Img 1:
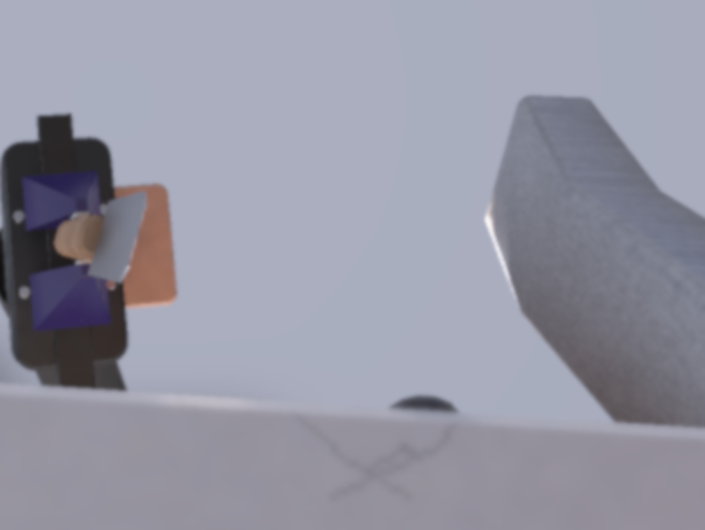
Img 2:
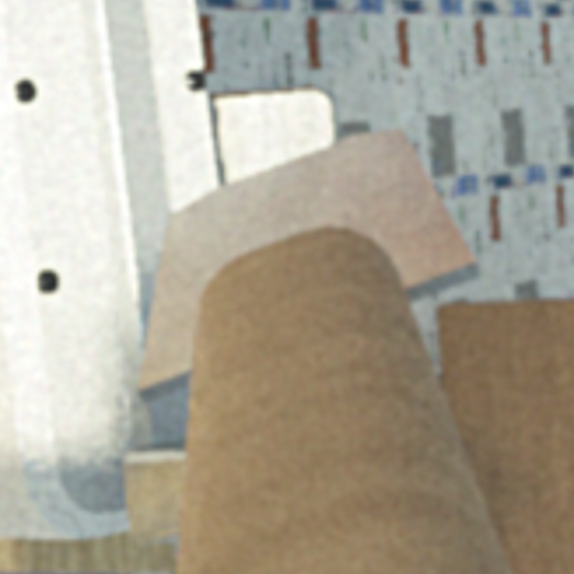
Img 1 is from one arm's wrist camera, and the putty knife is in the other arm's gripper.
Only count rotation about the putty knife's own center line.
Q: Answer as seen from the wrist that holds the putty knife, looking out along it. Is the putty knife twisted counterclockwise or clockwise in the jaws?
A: Counterclockwise

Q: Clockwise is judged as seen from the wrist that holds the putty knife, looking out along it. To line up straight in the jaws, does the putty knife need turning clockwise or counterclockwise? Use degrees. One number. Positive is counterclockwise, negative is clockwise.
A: -21
